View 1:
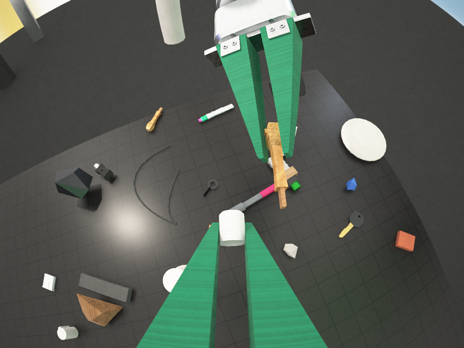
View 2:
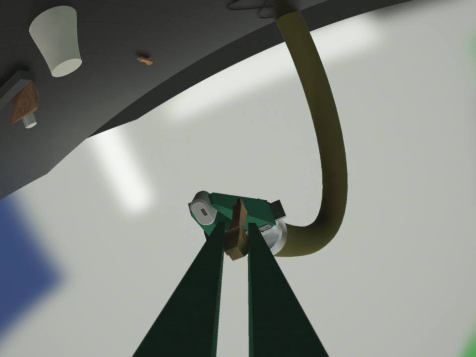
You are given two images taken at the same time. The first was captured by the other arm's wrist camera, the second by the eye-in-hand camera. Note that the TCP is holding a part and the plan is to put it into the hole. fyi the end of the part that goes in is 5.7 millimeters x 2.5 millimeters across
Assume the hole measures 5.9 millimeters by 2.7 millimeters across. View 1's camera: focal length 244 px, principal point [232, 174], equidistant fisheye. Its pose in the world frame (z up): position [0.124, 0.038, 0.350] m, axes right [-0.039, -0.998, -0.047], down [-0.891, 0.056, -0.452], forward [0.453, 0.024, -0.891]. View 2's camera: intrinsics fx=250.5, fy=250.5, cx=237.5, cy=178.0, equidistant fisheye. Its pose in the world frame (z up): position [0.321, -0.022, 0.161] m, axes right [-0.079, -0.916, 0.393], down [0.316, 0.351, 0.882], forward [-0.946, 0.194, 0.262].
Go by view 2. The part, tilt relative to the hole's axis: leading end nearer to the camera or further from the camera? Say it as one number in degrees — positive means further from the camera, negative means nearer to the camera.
-0.7

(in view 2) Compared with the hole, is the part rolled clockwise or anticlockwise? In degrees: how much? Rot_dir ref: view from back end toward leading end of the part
Hard to tell from this view: probably between 19.0 degrees clockwise and 15.0 degrees anticlockwise. I'd look again from closer, or from another side.

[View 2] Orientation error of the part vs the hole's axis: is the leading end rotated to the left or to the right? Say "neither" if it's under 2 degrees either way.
neither

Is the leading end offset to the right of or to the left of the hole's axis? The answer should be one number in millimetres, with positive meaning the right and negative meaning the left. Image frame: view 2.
+22

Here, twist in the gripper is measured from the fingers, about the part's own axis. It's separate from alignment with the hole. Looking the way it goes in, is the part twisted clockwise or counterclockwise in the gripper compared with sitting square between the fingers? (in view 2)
It's twisted counterclockwise in the gripper.

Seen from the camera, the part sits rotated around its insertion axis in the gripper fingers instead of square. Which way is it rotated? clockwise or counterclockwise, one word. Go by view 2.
counterclockwise

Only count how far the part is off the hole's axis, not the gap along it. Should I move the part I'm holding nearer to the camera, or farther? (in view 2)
I should move it farther.

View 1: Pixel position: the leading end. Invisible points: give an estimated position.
[283, 207]

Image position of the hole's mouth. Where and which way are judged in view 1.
[234, 214]

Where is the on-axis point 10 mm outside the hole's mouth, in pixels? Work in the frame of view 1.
[233, 198]

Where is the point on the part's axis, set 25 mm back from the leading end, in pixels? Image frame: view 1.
[278, 168]

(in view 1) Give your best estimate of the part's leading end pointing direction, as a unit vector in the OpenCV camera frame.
[0.04, 0.91, -0.41]

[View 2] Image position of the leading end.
[240, 201]

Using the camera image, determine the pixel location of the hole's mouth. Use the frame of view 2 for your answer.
[204, 212]

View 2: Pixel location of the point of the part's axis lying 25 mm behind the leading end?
[238, 220]

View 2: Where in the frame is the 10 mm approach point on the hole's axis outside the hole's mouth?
[201, 219]

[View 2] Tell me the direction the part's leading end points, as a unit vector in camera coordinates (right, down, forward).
[0.06, -0.36, 0.93]

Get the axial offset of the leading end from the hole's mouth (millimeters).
2 mm

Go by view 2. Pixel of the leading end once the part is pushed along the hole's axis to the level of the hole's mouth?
[241, 199]

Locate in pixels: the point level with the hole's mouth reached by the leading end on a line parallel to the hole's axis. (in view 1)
[283, 211]
